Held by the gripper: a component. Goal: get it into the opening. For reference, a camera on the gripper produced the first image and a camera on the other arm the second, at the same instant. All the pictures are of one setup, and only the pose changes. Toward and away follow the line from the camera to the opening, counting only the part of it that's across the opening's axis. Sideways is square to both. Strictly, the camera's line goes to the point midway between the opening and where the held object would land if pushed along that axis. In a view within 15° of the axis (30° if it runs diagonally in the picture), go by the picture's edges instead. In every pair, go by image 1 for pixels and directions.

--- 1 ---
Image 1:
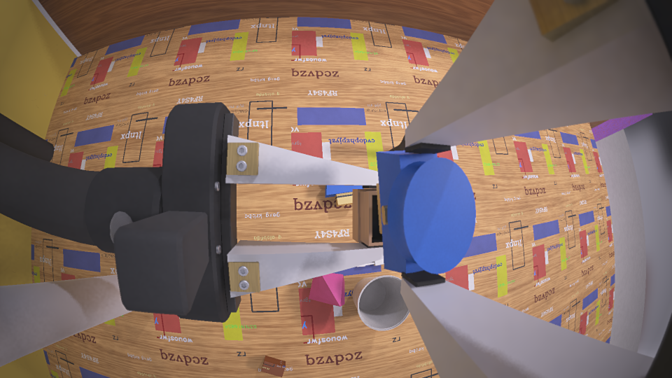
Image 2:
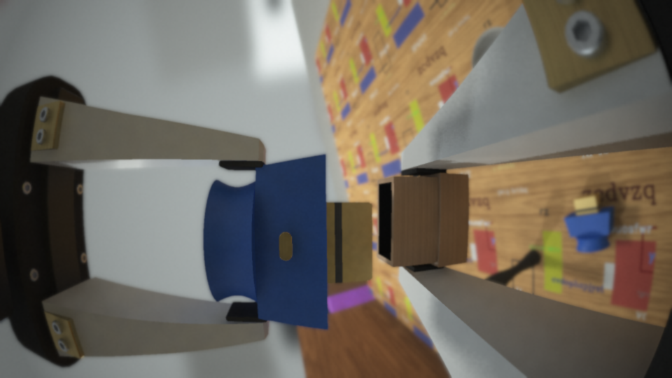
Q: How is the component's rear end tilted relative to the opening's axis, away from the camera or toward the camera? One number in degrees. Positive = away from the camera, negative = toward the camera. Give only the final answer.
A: 0
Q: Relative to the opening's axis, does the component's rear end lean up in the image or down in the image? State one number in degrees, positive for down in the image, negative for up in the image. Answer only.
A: 0

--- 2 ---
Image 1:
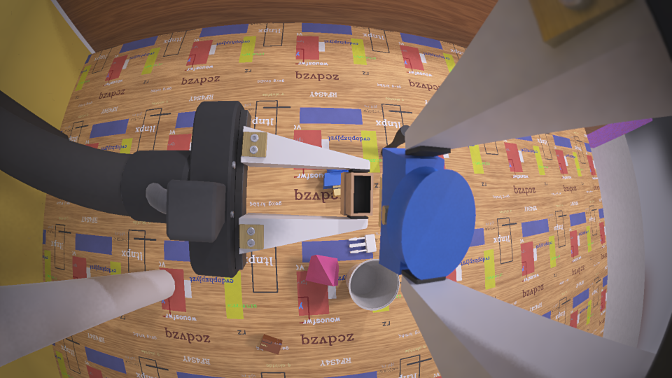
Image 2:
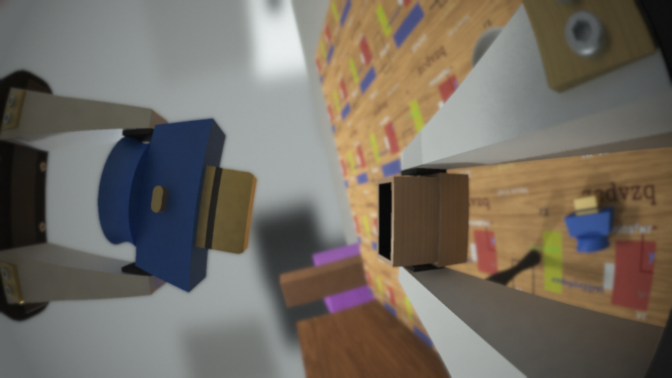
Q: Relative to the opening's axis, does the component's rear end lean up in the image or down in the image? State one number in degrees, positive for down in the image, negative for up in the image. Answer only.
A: 8
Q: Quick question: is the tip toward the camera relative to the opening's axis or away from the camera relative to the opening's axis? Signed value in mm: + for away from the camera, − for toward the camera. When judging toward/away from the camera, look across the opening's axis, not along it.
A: 2.2

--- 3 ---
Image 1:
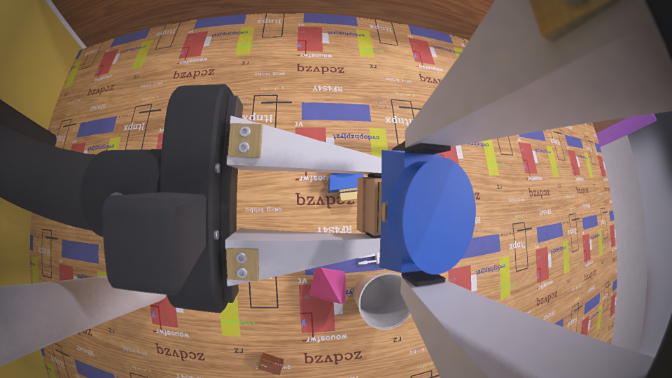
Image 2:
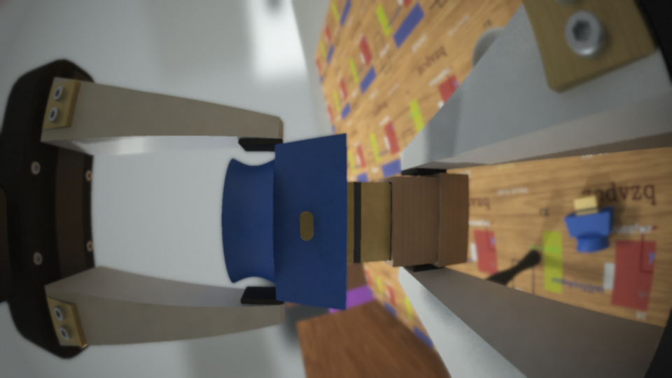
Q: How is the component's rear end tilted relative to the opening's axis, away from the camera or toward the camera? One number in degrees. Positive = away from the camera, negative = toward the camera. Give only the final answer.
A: 0
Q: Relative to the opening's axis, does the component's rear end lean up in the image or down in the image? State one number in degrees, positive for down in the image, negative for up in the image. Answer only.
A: 0
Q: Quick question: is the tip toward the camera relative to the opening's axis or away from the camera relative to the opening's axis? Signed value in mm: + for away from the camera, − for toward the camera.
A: 0.0

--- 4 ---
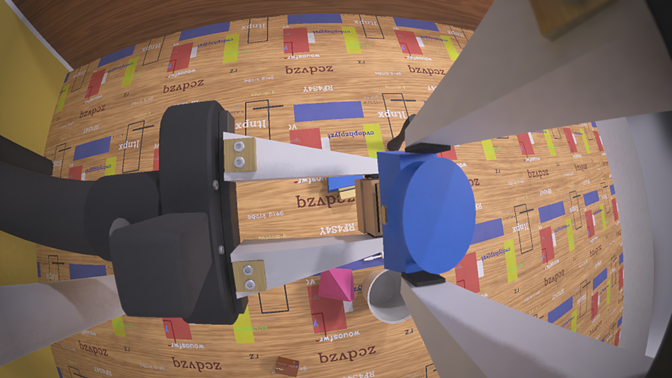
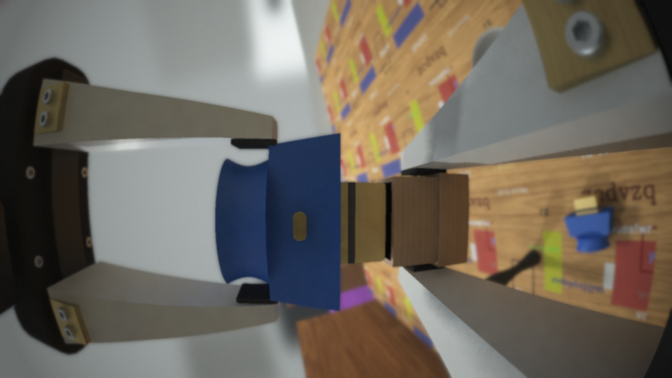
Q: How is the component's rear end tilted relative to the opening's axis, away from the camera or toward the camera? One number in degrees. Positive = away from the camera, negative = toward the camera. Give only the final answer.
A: 0
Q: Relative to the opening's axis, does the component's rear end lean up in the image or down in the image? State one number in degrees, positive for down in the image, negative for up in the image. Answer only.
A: 0

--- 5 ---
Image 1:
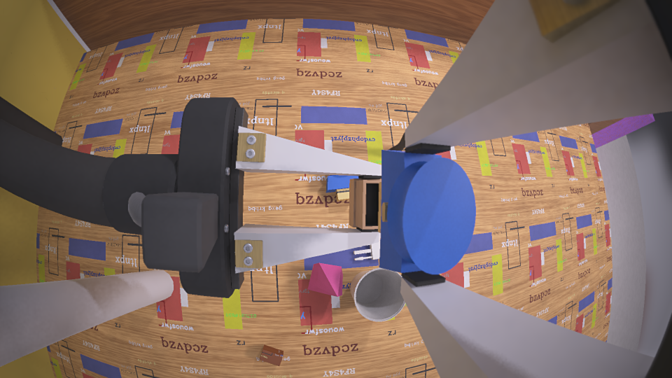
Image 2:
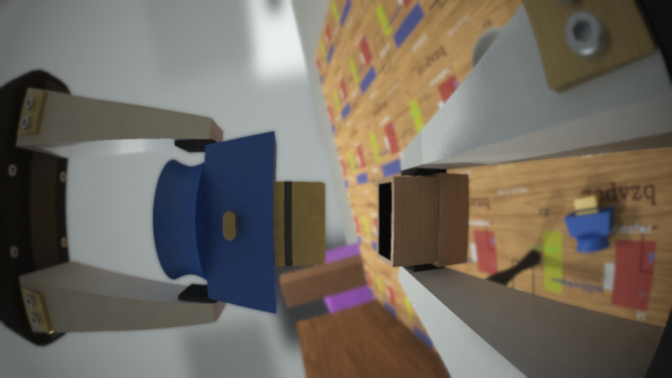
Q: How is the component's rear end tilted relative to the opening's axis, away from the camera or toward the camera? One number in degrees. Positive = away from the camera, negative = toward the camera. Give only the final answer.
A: 0
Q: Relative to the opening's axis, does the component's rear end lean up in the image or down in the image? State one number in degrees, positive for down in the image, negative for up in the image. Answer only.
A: 0
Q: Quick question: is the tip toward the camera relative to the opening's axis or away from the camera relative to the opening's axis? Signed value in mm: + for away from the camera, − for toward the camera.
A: 0.0

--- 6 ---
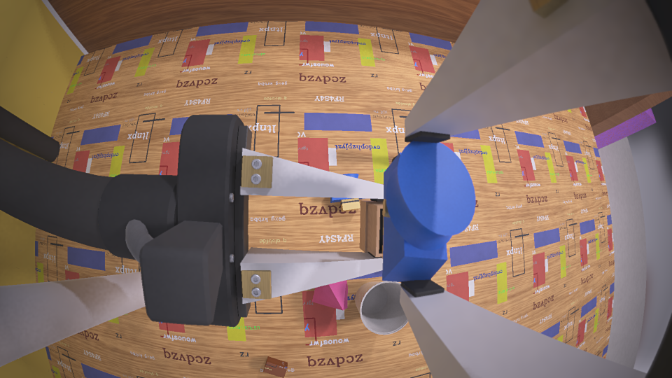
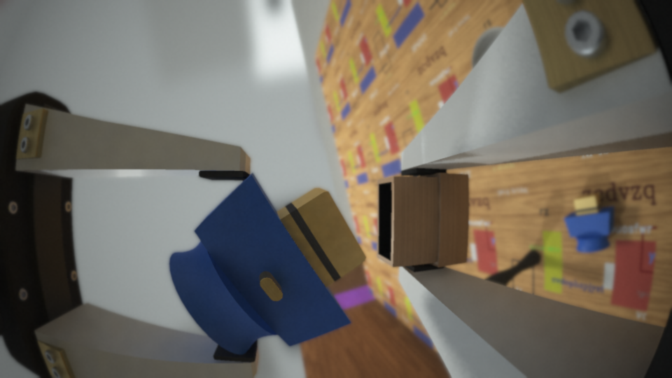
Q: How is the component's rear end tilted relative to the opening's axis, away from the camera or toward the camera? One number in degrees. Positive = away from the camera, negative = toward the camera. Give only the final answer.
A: -16
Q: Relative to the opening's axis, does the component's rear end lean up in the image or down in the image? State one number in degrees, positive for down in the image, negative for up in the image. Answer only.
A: -28
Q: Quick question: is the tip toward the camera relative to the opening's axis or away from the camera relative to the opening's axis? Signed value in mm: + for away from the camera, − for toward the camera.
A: -3.8
